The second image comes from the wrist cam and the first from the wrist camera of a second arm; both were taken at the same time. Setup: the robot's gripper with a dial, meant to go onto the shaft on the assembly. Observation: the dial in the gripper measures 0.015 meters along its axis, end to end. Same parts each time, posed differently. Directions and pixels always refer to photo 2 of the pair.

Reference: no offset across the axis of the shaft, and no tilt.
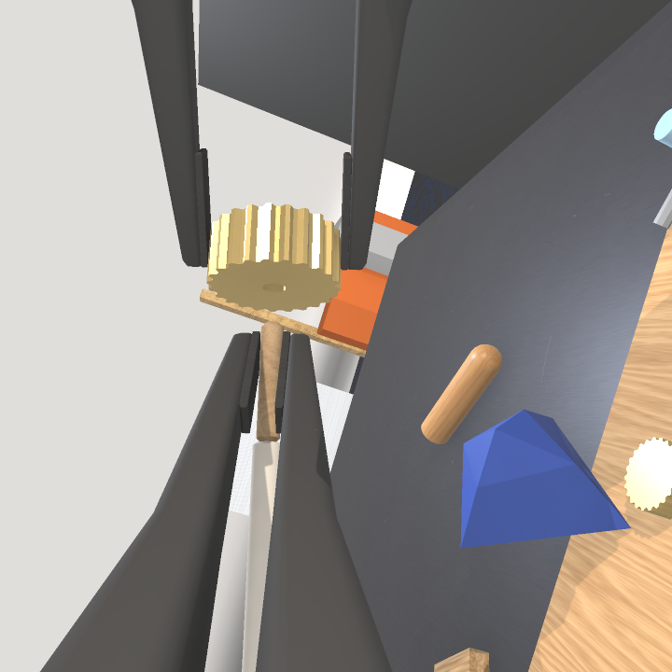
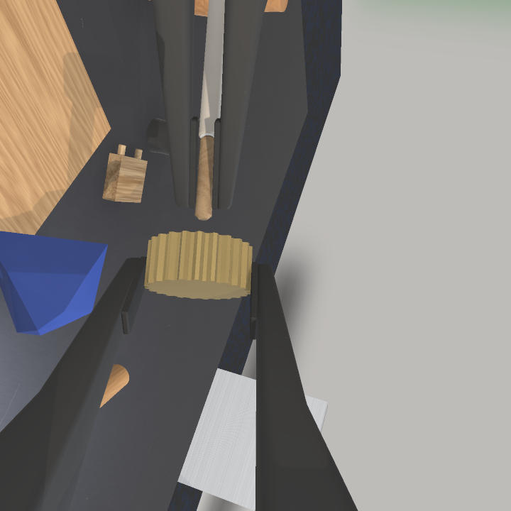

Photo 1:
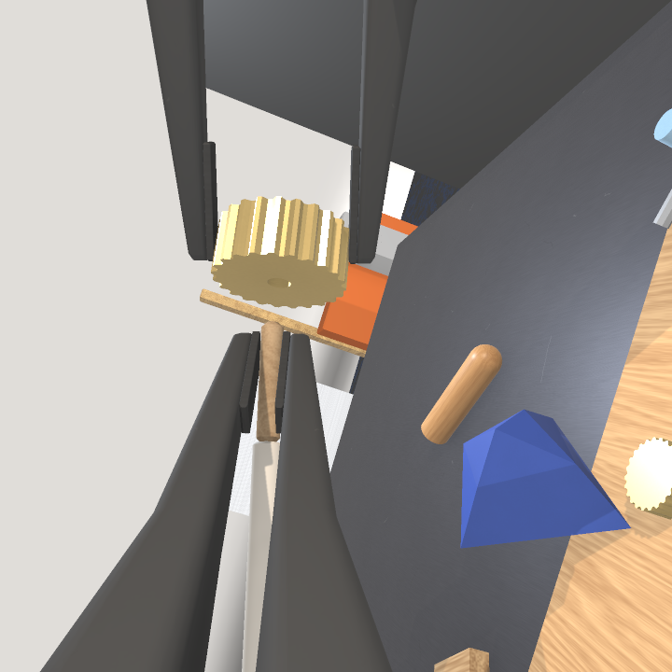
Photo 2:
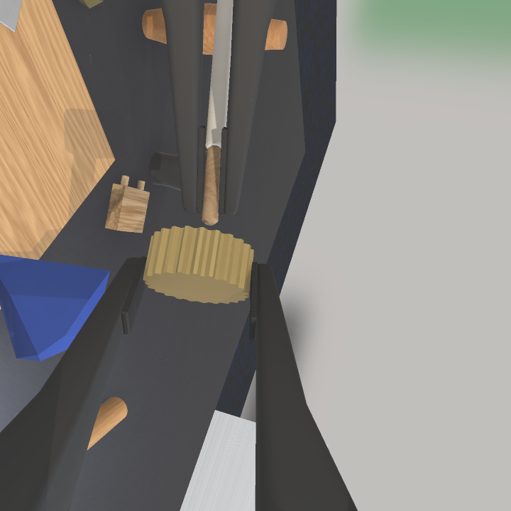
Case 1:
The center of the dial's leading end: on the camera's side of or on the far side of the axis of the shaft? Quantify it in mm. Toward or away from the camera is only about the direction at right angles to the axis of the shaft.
3.0 mm to the camera's side
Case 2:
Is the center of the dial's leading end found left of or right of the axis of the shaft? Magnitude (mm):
1.7 mm left
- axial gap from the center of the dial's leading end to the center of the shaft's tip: 10.3 mm

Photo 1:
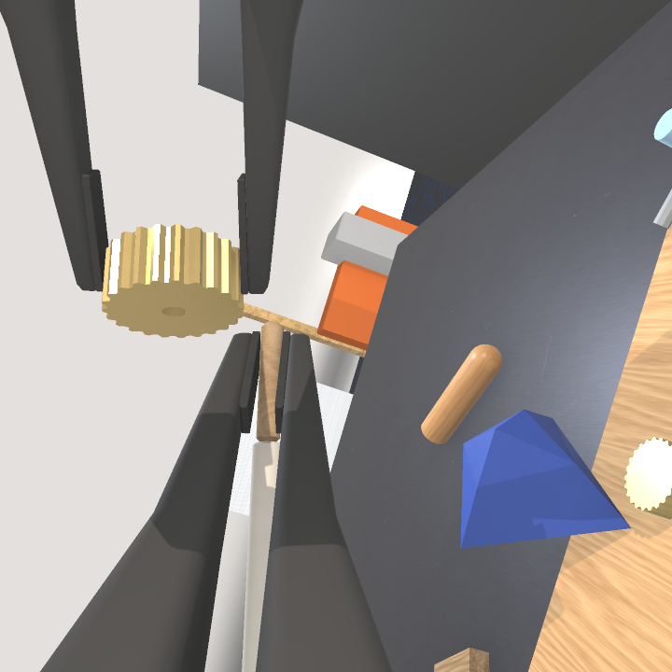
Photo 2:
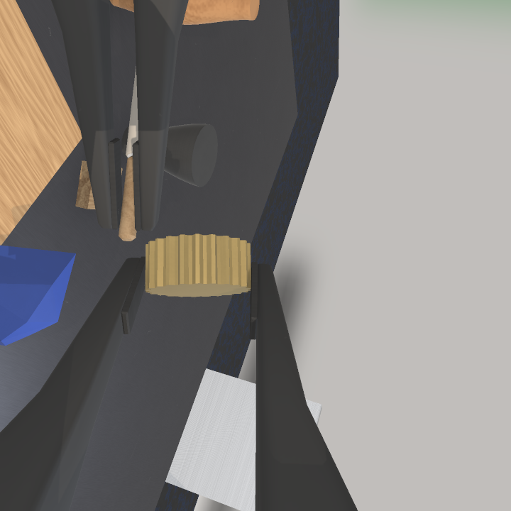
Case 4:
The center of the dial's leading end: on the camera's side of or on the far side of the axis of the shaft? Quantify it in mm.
6.7 mm to the camera's side
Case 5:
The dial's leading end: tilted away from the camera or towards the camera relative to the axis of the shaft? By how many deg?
3° towards
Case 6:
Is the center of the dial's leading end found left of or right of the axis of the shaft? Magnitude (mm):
24.6 mm right
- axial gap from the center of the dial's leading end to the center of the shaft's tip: 1.8 mm

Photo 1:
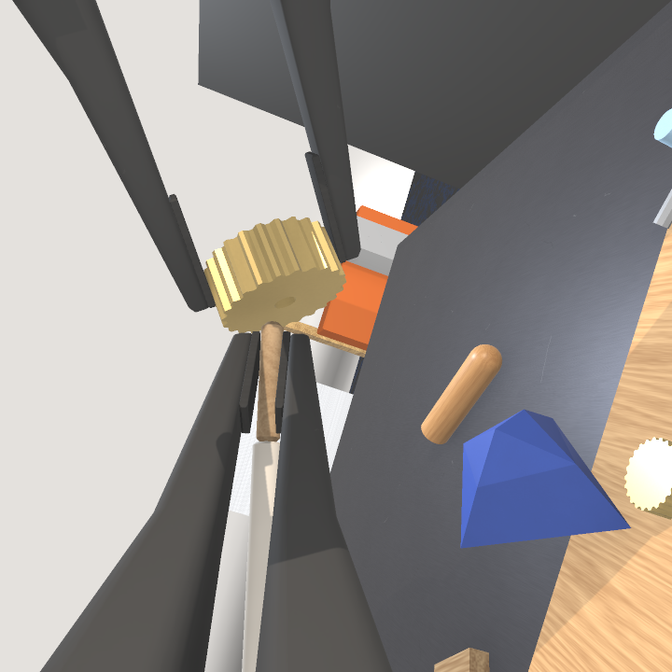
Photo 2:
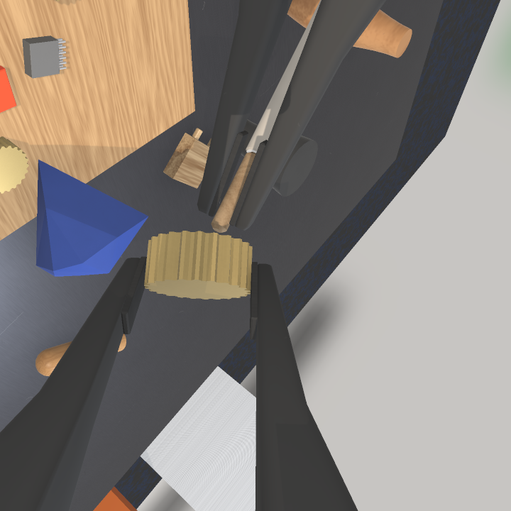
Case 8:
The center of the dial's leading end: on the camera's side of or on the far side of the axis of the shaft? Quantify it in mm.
3.0 mm to the far side
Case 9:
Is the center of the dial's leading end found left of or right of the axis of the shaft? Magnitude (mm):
2.5 mm left
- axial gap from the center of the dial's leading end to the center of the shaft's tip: 7.0 mm

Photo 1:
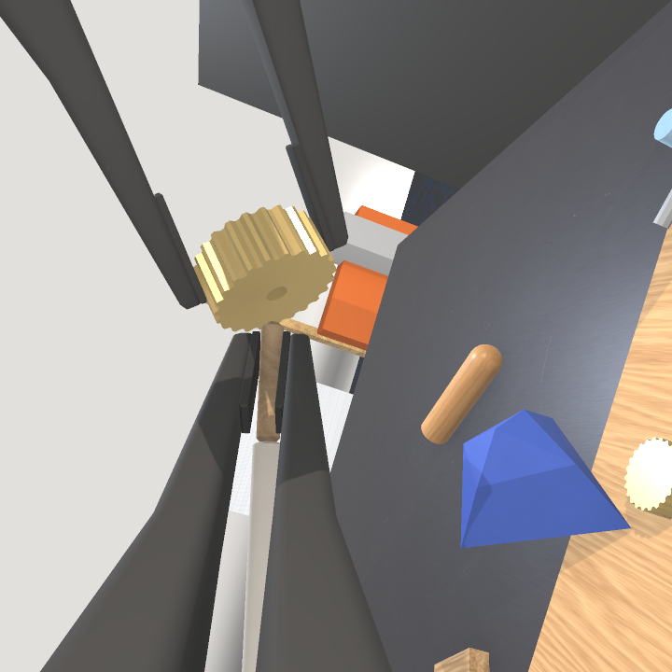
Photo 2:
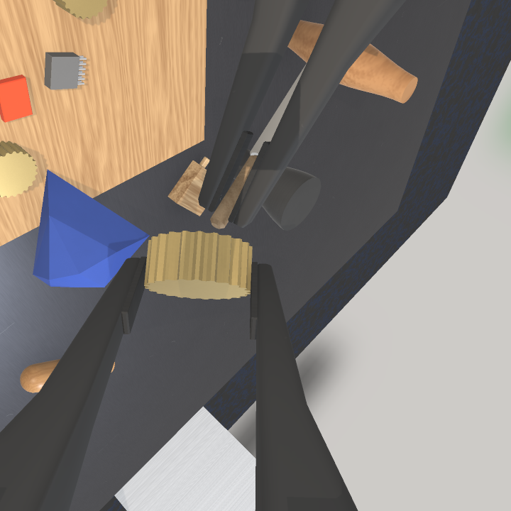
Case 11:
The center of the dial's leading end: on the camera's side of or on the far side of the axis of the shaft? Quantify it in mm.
1.2 mm to the far side
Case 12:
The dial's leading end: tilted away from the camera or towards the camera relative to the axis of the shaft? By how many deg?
0°
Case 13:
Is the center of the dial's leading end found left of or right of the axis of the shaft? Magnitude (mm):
0.5 mm left
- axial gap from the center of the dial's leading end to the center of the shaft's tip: 8.9 mm
